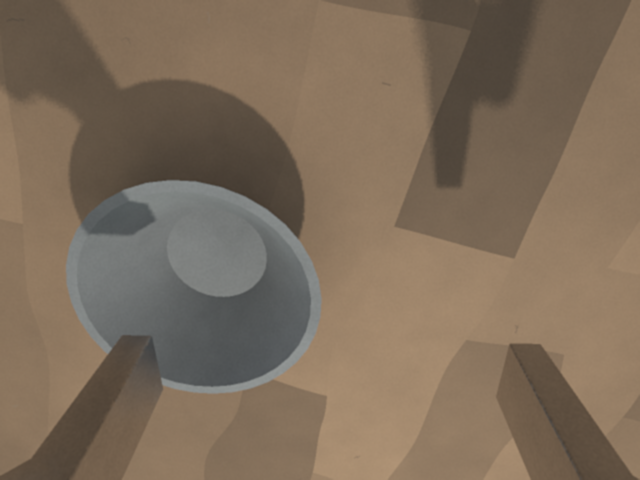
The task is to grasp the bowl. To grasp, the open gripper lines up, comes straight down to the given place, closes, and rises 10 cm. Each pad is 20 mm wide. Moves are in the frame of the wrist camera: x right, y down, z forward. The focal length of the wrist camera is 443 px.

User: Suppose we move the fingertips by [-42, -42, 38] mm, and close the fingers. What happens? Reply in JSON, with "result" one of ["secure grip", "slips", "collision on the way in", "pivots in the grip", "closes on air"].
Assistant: {"result": "secure grip"}
